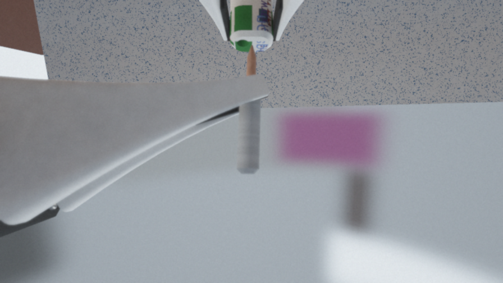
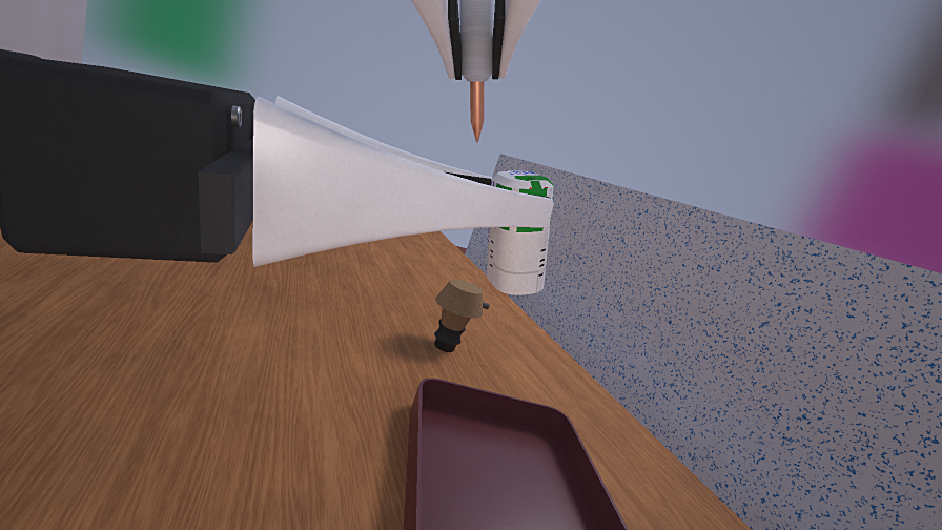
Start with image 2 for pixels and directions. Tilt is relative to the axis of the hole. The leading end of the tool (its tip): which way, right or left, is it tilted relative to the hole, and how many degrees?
Right, 2°
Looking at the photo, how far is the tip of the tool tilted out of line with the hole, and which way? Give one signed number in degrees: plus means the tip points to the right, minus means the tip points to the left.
2°
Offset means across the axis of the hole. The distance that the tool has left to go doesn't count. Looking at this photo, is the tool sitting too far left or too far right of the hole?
It's sitting too far left.
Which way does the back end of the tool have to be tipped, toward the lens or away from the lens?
Away from the lens
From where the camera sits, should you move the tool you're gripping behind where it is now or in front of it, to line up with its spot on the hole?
Behind
